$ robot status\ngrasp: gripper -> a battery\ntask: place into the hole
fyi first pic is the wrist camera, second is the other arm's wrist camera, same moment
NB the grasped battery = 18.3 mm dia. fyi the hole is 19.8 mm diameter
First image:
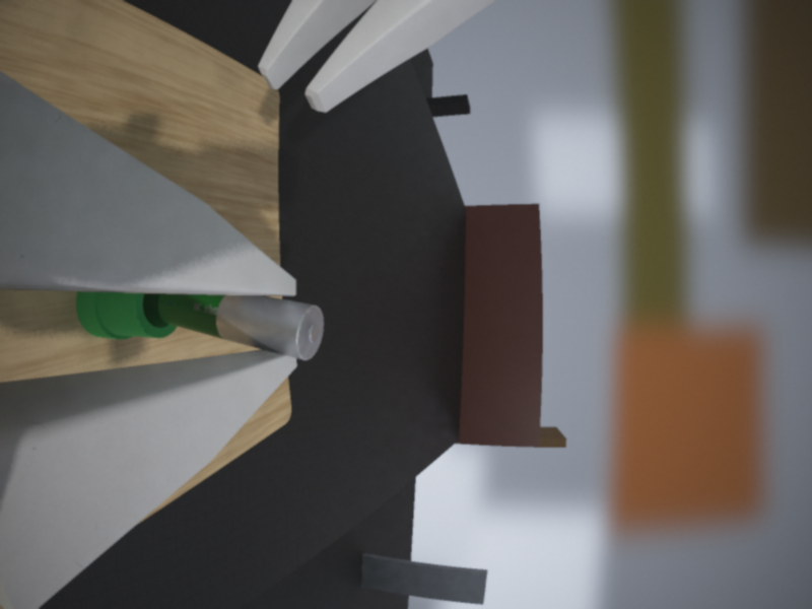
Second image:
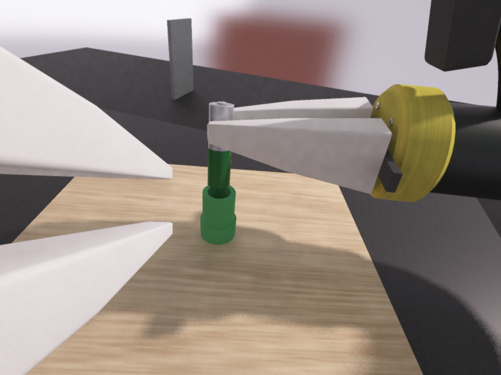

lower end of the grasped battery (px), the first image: (173, 301)
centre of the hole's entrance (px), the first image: (160, 304)
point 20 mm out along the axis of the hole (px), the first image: (193, 304)
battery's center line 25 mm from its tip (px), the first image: (218, 312)
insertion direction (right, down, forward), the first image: [-0.96, 0.00, 0.27]
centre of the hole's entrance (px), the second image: (219, 191)
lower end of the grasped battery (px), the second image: (218, 184)
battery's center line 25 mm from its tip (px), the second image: (219, 155)
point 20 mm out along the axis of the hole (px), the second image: (219, 171)
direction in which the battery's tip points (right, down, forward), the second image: [-0.08, 0.90, 0.42]
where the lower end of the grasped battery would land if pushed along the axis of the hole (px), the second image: (218, 192)
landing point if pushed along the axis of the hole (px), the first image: (161, 301)

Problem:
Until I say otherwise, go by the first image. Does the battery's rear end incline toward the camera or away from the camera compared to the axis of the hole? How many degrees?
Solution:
1° away

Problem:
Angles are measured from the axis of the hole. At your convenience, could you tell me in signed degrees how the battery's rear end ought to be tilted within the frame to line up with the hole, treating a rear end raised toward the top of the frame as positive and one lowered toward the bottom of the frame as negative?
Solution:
+9°

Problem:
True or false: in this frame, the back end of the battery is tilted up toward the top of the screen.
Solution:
False

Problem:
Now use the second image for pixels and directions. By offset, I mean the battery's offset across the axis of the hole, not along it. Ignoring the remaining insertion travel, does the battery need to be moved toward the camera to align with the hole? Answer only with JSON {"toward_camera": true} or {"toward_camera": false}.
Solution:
{"toward_camera": false}

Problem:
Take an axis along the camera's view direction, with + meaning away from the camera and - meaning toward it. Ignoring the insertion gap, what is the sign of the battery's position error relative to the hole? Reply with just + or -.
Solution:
-
